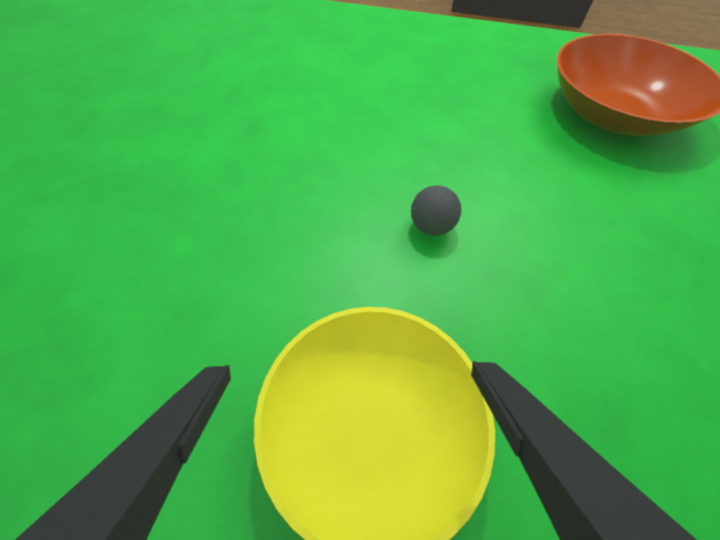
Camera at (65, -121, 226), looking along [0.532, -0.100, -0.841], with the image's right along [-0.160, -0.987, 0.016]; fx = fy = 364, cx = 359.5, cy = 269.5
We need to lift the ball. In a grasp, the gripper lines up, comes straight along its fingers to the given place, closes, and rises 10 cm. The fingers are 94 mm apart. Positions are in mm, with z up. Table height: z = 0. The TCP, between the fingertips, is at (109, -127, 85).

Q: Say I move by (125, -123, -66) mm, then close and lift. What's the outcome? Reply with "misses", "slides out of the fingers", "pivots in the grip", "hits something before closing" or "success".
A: hits something before closing

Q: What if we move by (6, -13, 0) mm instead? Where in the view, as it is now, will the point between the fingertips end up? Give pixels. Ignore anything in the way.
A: (382, 351)

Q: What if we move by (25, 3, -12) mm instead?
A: (337, 326)

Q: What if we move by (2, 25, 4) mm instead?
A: (284, 371)

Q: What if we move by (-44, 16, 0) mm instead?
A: (321, 510)
